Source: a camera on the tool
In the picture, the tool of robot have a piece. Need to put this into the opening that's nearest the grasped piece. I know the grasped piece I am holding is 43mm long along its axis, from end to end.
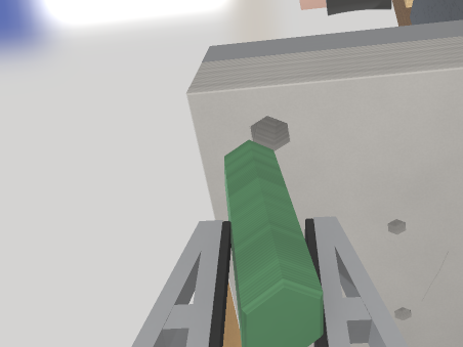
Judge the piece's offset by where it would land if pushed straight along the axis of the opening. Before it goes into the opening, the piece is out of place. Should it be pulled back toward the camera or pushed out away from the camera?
Pushed out
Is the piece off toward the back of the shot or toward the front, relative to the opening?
Toward the front
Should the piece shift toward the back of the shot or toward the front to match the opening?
Toward the back
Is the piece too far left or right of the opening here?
left
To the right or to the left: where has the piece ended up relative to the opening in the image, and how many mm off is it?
To the left, 5 mm
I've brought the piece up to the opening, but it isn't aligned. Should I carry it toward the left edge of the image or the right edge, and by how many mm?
The right edge, 5 mm
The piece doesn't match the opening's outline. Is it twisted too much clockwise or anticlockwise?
clockwise
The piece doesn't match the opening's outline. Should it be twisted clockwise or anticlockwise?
anticlockwise
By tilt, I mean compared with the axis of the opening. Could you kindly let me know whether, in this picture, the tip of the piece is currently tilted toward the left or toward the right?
The tip is tilted toward the left.
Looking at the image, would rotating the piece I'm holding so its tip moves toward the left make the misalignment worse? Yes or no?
Yes
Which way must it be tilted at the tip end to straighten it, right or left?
right
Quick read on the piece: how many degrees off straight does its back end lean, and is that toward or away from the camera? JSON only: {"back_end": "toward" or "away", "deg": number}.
{"back_end": "toward", "deg": 12}
